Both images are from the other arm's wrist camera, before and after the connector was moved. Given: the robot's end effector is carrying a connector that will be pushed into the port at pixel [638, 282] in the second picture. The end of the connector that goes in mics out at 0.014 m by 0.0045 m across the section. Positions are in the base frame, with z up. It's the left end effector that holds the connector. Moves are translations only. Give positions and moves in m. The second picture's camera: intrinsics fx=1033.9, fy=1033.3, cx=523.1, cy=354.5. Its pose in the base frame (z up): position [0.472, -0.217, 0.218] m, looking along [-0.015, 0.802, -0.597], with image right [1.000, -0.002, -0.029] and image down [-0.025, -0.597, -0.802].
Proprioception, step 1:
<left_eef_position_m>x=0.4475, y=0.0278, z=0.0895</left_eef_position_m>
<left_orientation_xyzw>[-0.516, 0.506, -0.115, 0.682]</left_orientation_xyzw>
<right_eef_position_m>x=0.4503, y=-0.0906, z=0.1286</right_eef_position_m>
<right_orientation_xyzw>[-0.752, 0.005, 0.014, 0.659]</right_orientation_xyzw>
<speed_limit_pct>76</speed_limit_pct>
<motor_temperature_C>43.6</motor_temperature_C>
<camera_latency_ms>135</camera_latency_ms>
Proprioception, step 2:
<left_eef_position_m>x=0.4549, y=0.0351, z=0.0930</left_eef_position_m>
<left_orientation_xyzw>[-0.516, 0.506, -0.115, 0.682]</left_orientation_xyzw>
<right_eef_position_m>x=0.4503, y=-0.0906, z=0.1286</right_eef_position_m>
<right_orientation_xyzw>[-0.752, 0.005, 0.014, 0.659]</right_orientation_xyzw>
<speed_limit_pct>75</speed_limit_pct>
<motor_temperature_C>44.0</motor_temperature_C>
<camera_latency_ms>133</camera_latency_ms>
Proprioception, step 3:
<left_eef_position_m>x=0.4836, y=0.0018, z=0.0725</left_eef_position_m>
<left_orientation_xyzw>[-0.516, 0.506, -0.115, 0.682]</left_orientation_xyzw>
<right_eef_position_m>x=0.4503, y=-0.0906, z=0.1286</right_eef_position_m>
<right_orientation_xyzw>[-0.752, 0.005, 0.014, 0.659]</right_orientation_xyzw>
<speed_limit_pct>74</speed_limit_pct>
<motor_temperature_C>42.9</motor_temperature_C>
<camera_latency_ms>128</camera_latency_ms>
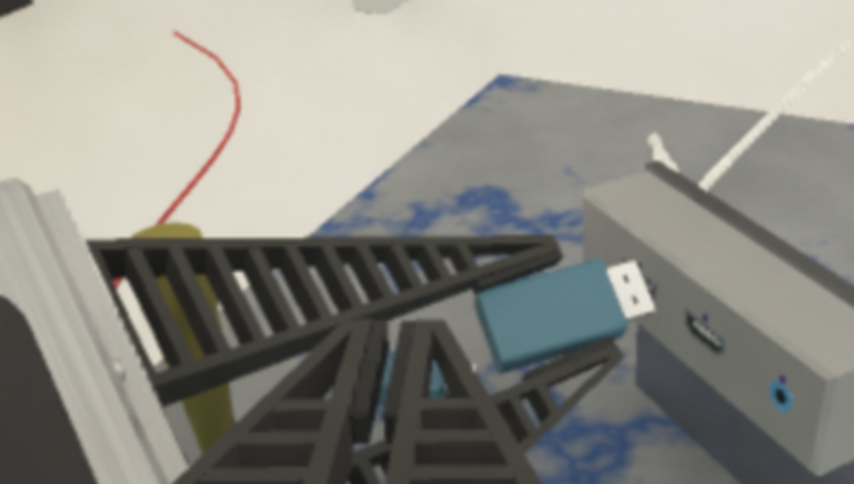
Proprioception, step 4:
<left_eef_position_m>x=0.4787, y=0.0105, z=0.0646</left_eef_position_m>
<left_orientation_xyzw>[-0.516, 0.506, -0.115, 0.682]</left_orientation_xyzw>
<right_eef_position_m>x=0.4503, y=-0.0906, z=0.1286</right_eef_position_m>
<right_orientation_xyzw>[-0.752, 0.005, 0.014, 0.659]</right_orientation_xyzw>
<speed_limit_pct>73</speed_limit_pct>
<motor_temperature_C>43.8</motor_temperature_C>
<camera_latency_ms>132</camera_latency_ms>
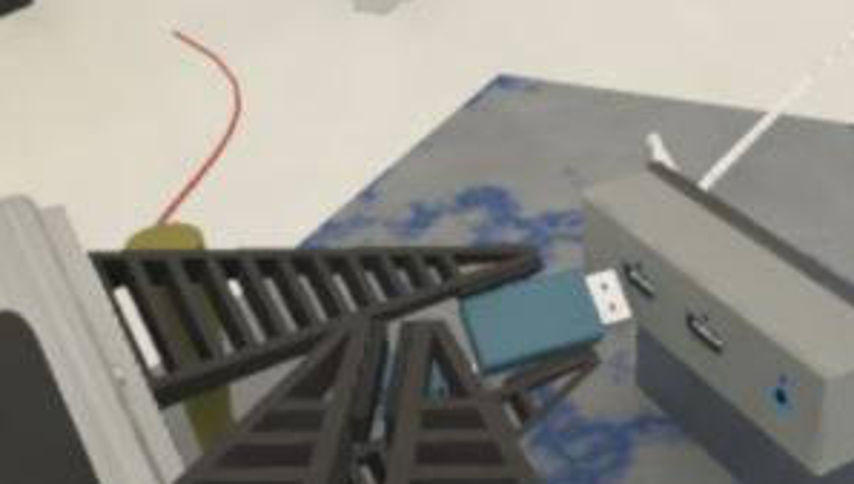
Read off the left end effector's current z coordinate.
0.0646
